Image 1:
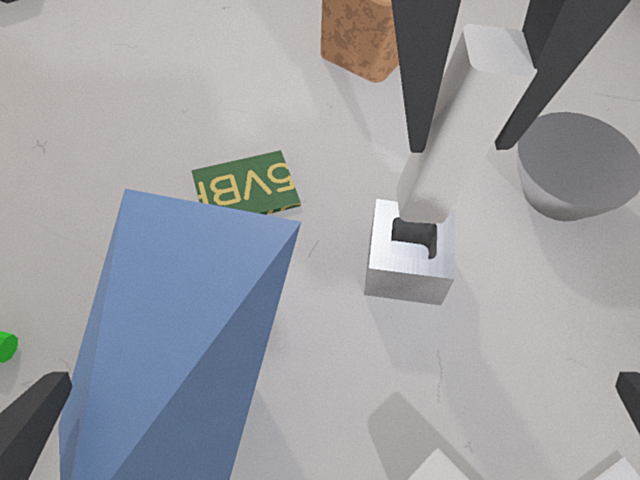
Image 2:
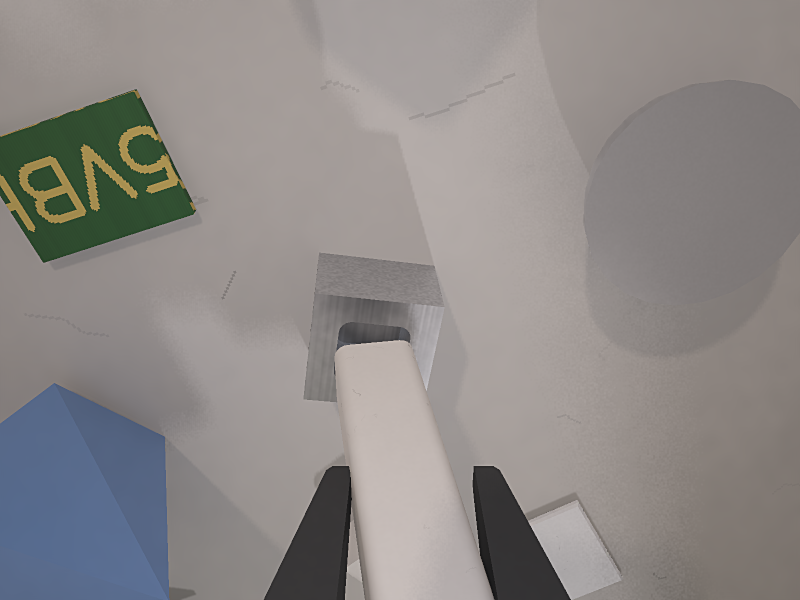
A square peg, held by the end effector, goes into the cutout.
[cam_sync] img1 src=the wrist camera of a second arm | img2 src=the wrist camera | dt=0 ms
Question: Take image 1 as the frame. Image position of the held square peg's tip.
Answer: [420, 202]

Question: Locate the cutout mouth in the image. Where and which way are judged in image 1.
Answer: [413, 237]

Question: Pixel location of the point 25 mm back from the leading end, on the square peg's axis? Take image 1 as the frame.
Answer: [451, 142]

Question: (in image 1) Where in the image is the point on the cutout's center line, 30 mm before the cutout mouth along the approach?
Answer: [435, 172]

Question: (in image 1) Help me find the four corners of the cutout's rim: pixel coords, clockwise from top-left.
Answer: [392, 215], [437, 221], [436, 260], [389, 254]

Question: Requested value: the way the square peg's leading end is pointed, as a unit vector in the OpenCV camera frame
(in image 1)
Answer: [-0.15, 0.50, 0.85]

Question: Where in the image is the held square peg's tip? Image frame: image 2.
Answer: [374, 374]

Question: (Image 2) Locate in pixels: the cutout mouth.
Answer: [371, 354]

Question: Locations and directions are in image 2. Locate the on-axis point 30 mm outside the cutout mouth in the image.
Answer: [376, 465]

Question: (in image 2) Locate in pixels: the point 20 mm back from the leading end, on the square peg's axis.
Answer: [392, 456]

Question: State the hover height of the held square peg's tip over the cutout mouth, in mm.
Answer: 12.0

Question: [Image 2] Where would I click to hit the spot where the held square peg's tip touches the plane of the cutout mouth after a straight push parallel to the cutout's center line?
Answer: [372, 337]

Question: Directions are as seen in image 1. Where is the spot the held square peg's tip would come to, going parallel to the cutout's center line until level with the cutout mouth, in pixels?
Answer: [413, 226]

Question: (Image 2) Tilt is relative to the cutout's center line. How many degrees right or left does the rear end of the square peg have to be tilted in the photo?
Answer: 6° left.

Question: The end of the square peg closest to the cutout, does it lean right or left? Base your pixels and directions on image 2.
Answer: It leans left.

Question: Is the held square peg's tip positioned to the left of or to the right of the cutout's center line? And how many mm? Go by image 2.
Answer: 0.3 mm right

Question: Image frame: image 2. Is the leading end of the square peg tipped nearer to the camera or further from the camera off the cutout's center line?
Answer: nearer

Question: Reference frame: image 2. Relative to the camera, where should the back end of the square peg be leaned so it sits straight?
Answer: Toward the camera

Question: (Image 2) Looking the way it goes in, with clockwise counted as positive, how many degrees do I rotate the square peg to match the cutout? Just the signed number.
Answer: +9

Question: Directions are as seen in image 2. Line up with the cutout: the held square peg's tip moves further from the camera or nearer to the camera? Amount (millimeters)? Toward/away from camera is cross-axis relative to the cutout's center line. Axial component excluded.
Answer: 3.9 mm further

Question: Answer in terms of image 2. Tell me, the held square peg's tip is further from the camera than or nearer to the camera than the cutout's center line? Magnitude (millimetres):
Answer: 3.9 mm nearer

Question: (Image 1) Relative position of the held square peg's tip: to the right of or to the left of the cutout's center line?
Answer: left

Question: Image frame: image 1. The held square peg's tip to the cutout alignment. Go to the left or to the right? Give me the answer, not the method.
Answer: right
